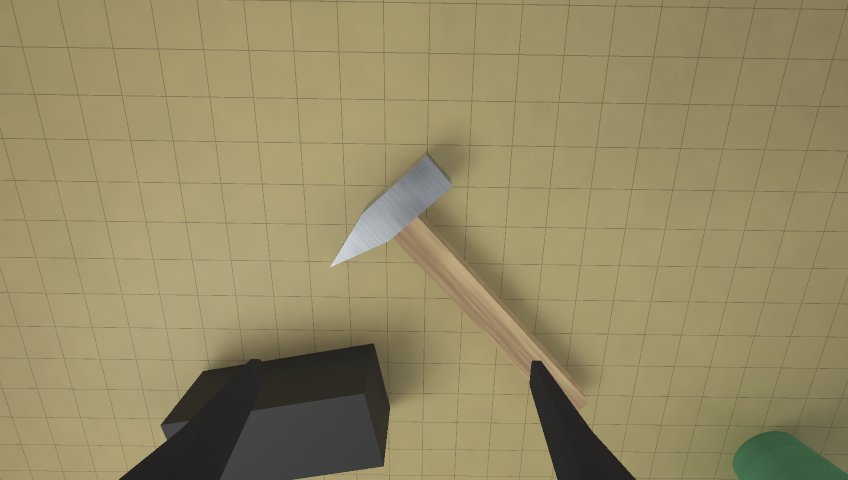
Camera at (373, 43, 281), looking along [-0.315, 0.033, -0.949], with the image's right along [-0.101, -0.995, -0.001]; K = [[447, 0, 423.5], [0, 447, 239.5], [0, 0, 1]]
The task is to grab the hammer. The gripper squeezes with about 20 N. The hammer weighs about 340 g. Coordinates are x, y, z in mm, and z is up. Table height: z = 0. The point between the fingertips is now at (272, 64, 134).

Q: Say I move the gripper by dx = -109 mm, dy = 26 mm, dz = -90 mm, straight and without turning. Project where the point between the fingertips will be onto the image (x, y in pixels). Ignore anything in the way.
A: (385, 435)

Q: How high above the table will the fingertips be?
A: 44 mm

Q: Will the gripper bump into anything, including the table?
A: Yes

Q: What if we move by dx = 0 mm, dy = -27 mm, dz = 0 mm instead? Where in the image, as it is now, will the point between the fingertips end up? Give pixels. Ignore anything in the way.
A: (465, 365)

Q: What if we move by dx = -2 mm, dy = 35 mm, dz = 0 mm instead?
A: (307, 384)

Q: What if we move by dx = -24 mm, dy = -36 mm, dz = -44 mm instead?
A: (479, 353)

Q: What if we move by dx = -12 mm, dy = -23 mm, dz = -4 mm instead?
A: (458, 385)
